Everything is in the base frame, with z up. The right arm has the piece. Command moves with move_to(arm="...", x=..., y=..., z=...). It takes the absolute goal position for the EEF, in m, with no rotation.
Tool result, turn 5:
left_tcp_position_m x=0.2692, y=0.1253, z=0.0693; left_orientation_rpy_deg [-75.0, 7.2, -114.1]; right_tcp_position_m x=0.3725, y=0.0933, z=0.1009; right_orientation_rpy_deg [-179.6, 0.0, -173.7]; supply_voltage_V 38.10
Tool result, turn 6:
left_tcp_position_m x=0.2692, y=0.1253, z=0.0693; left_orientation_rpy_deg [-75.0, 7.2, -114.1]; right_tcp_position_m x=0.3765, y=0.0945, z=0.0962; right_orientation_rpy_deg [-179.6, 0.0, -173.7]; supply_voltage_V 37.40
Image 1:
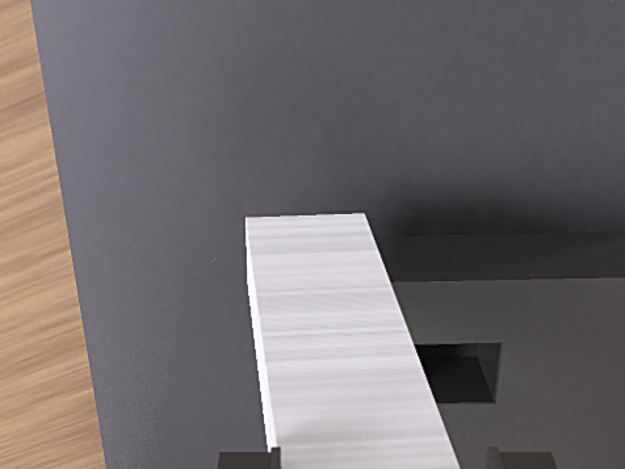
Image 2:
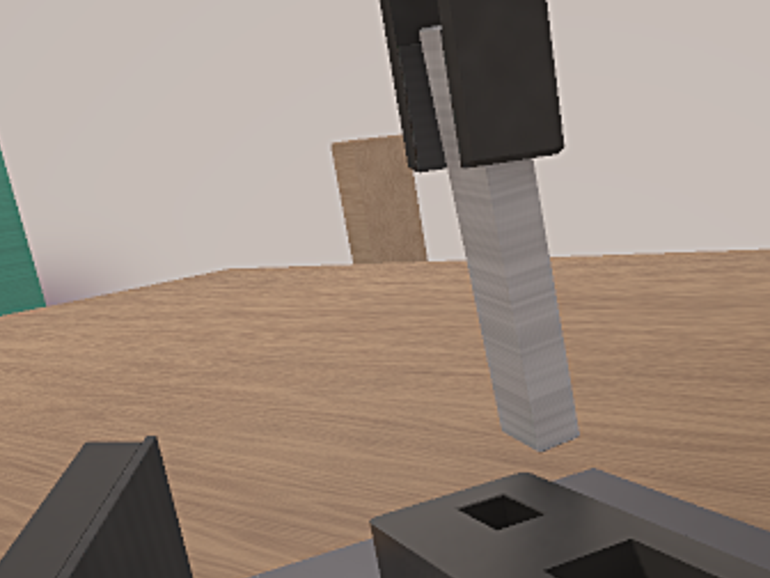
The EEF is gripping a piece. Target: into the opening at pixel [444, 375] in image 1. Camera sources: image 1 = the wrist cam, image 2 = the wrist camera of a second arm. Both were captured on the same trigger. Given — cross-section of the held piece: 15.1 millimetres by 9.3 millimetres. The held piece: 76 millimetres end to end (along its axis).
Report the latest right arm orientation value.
[-179.6, 0.0, -173.7]
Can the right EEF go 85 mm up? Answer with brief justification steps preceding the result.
Now at x=0.3765, y=0.0945, z=0.0962
Move by x=0.0000, y=0.0000, z=0.0850
x: 0.3765 + 0.0000 = 0.3765
y: 0.0945 + 0.0000 = 0.0945
z: 0.0962 + 0.0850 = 0.1812
So: move_to(arm="right", x=0.3765, y=0.0945, z=0.1812)
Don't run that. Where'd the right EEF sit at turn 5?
x=0.3725, y=0.0933, z=0.1009
